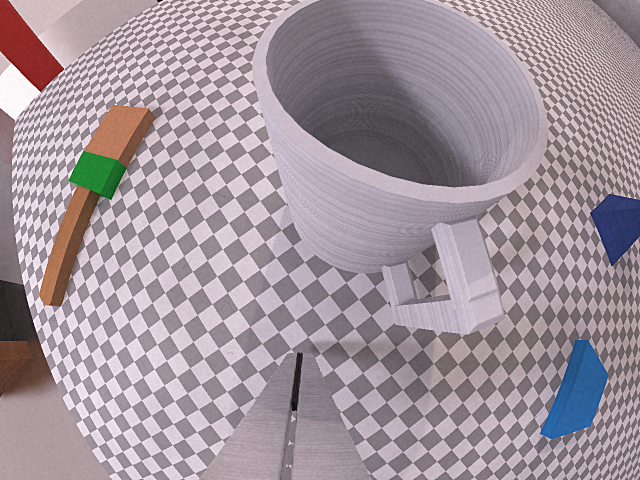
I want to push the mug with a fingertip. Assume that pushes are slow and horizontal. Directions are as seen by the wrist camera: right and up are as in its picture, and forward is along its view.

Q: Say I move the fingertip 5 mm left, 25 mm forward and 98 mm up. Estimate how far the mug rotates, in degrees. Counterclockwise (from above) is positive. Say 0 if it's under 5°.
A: -42

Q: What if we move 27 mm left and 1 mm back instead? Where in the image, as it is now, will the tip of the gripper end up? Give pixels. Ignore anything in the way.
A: [244, 354]

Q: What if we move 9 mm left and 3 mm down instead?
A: [283, 360]
